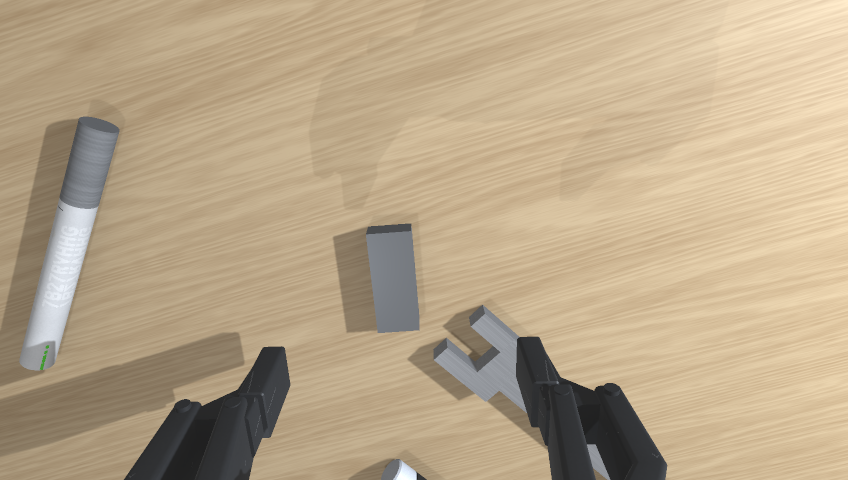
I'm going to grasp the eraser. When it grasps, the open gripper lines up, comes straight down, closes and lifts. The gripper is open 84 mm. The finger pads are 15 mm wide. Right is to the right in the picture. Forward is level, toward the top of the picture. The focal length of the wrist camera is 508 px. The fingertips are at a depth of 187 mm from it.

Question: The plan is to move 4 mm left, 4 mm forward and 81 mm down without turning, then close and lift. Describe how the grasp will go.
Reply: It's held firmly, and lifts cleanly.

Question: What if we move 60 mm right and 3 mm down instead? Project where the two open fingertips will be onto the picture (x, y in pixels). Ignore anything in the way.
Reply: (450, 361) and (675, 352)

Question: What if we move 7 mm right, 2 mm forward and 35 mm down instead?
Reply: (322, 315) and (516, 307)

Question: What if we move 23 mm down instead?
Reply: (301, 334) and (506, 326)

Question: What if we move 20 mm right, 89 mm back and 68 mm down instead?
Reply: (368, 431) and (519, 425)

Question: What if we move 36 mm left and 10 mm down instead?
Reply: (201, 352) and (419, 343)

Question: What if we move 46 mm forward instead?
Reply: (275, 249) and (524, 239)

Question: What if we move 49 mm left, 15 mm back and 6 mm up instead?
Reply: (152, 411) and (381, 402)
